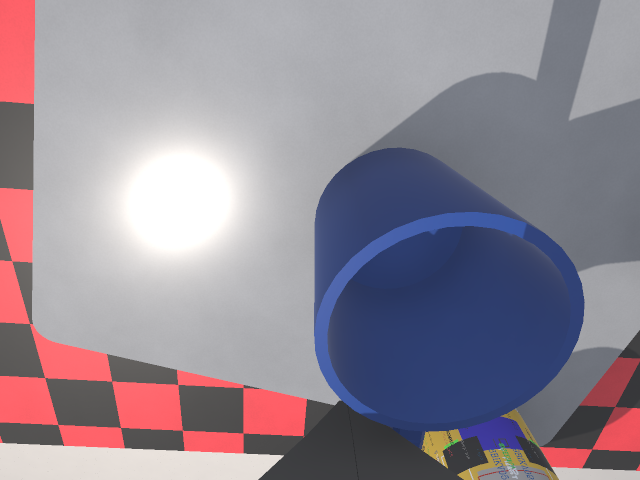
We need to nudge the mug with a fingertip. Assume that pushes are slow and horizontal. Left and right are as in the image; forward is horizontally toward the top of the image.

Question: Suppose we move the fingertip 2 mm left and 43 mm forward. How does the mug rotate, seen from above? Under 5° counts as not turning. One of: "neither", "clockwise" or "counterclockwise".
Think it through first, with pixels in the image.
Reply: The push goes from [346, 405] to [344, 316].
In the image, it goes mostly up.
The center of mass is at [405, 273]. Projected to the push's height, it's at [417, 298].
The push's line passes left of the center of mass.
Pushing up, left of the center of mass, turns it clockwise.
Answer: clockwise
